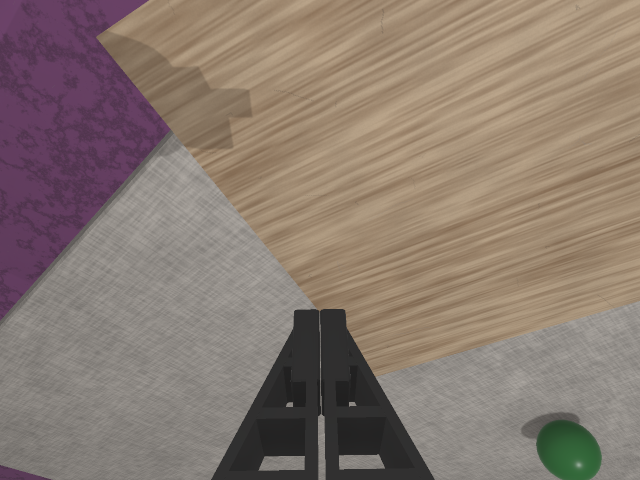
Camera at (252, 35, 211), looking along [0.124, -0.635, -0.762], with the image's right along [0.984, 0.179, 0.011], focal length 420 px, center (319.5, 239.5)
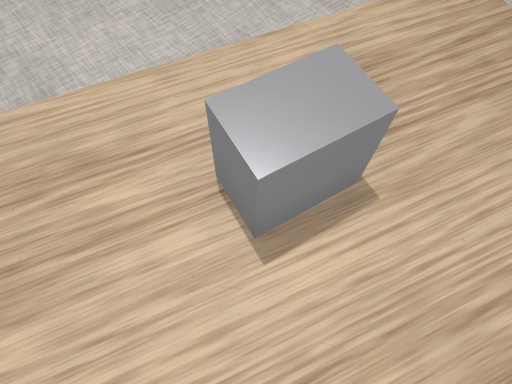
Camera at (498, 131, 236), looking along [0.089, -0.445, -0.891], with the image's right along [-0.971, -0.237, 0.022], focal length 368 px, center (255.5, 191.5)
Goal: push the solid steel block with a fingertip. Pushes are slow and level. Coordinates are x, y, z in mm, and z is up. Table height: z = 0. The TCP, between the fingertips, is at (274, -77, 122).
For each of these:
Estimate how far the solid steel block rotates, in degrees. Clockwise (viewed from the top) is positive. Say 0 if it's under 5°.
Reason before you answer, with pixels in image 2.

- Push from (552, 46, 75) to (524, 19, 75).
Center of mass: (293, 147)
Path: (186, 166) to (252, 135)
The line of the push goes through the center of mass.
That leaves almost no lever to turn it.
Answer: 0
